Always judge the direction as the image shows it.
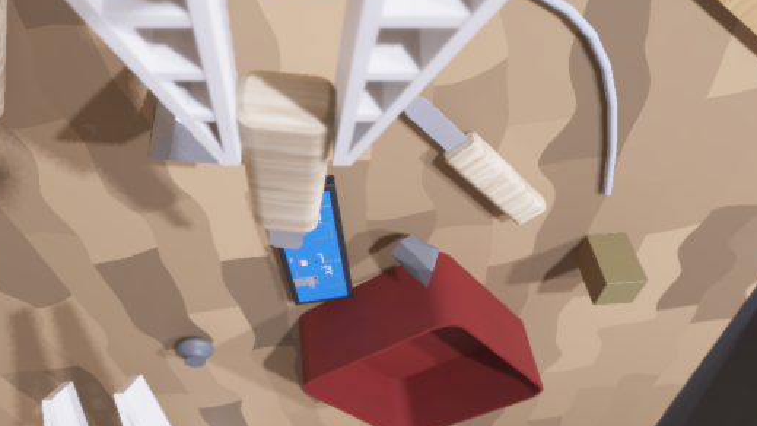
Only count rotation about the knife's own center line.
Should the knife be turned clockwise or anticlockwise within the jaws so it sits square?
Anticlockwise
